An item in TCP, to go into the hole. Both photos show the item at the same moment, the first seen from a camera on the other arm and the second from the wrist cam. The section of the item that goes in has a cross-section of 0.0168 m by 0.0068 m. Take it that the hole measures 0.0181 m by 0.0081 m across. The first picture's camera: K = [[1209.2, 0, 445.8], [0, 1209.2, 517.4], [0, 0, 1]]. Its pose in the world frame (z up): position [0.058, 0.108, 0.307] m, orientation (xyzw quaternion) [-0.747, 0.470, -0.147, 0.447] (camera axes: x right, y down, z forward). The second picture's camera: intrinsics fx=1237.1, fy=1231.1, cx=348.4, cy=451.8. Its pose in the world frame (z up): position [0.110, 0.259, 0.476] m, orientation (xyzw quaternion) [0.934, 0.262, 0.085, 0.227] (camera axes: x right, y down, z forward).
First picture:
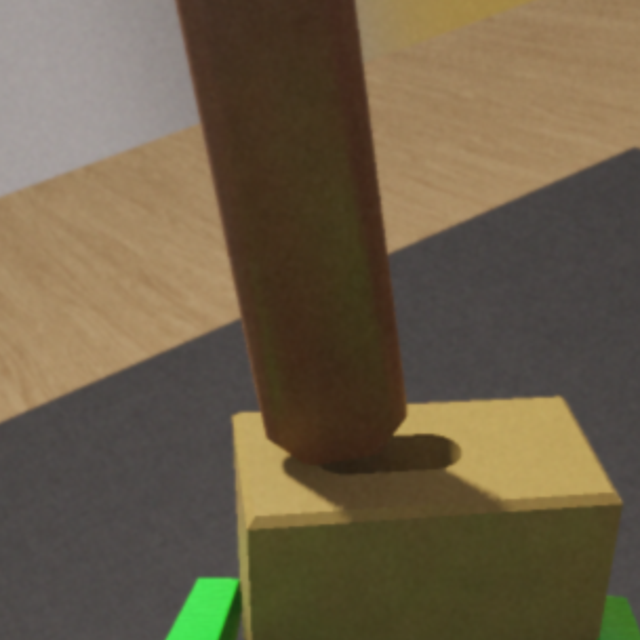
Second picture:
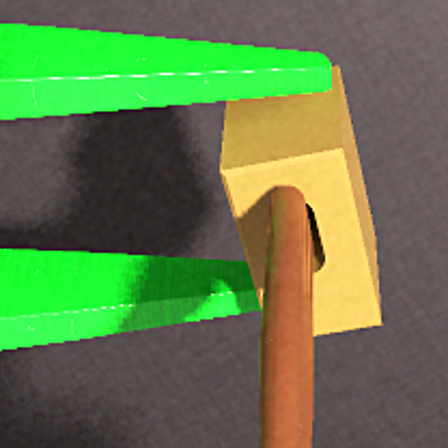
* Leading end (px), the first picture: (341, 451)
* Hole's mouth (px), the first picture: (388, 453)
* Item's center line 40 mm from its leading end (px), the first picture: (284, 111)
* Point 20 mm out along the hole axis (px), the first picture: (394, 300)
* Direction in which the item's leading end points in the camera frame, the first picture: [0.09, 0.81, 0.58]
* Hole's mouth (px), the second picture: (300, 238)
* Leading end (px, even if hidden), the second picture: (292, 217)
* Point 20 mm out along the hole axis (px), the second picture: (299, 296)
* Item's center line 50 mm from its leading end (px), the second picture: (288, 339)
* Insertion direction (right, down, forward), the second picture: [-0.03, -0.68, 0.73]
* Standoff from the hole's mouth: 1 mm
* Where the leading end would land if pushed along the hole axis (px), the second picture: (292, 215)
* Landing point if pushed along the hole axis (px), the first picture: (341, 457)

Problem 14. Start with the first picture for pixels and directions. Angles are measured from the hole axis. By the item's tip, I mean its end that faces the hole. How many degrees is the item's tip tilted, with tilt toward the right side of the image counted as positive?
9°

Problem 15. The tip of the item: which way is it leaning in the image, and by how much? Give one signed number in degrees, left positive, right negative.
-9°

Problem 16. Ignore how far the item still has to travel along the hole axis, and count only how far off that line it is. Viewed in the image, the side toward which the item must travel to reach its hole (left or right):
Right

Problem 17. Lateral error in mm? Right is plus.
-6 mm

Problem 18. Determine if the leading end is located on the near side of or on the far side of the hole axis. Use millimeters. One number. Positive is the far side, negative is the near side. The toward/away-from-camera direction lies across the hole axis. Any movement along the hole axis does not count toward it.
-1

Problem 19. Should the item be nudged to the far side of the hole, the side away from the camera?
Yes

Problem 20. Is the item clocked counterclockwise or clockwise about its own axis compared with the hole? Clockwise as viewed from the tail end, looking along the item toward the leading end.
Clockwise

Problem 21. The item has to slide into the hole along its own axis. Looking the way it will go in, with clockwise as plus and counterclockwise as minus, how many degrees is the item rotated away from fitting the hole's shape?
+3°

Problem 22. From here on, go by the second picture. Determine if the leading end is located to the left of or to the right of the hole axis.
Left

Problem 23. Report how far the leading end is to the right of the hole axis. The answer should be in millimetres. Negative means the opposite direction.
-2
